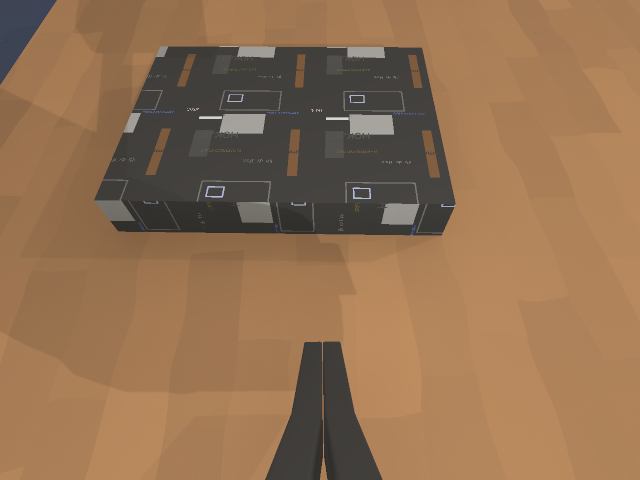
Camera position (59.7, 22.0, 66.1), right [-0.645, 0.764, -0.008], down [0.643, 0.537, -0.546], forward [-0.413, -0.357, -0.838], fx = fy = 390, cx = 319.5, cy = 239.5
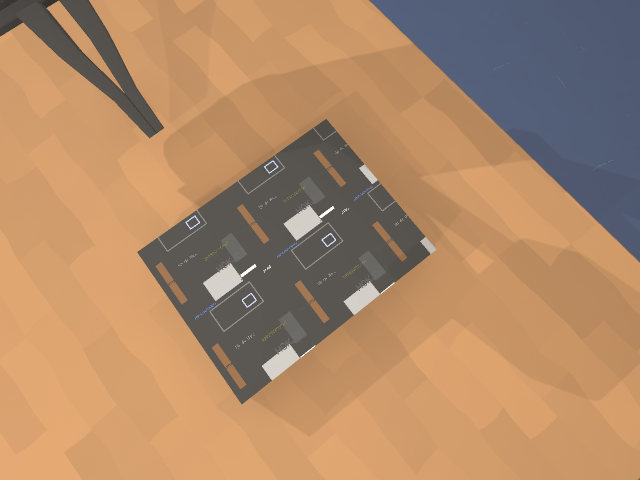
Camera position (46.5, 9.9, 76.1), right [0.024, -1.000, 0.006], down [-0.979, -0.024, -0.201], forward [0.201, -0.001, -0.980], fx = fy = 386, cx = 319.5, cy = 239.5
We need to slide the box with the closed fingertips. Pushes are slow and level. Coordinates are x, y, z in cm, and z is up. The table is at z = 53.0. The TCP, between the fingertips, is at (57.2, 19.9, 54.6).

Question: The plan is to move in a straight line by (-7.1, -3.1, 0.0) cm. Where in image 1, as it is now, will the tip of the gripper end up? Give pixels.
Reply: (377, 174)

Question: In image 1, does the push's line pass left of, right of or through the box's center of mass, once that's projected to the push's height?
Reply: Right of it

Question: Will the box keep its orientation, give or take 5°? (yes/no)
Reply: no

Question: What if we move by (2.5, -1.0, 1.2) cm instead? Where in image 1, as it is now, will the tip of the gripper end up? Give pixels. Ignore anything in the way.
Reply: (228, 400)

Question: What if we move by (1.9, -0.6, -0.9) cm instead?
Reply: (265, 407)

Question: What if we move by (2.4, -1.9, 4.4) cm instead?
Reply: (163, 332)

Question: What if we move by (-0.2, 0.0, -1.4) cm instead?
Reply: (327, 368)

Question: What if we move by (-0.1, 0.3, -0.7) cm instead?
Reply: (333, 374)

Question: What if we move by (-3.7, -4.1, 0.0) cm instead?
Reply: (302, 213)
